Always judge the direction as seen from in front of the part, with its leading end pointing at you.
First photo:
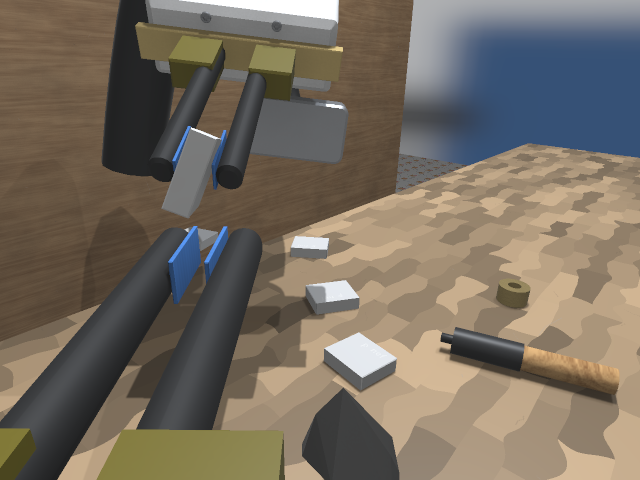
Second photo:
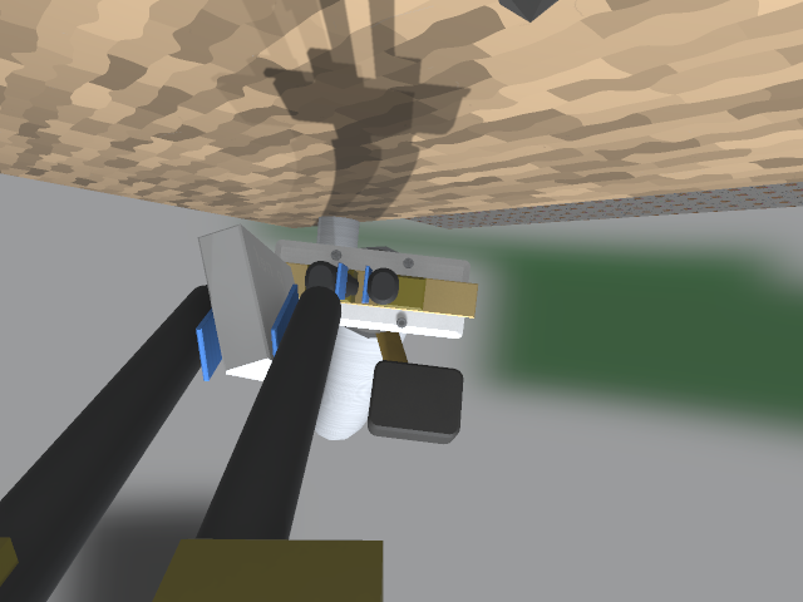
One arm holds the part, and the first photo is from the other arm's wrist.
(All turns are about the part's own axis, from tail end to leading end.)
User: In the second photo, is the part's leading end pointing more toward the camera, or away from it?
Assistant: Away
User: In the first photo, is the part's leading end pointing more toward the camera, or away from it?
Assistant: Toward
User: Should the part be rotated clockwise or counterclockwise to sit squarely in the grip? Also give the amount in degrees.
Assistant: Counterclockwise, 16 degrees
